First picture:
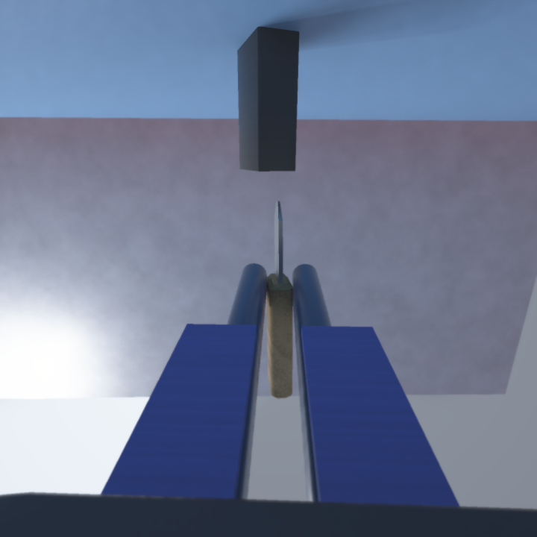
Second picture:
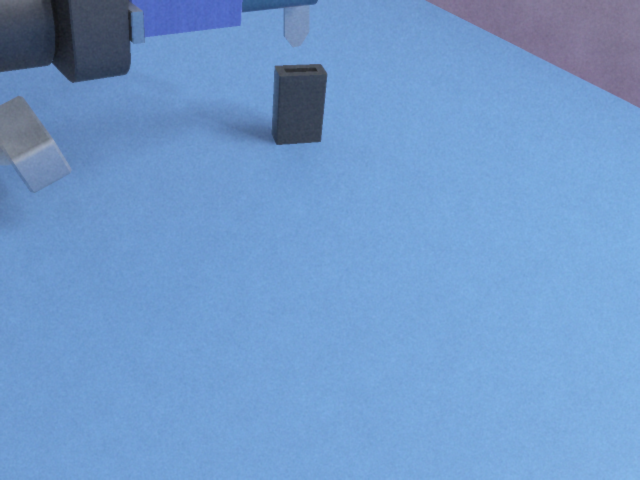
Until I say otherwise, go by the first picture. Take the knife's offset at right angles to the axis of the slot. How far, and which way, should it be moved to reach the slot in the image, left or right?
6 mm left
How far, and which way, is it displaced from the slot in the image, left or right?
6 mm right
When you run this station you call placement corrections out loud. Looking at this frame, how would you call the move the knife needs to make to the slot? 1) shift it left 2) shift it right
1
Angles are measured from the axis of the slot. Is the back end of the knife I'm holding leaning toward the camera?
Yes.
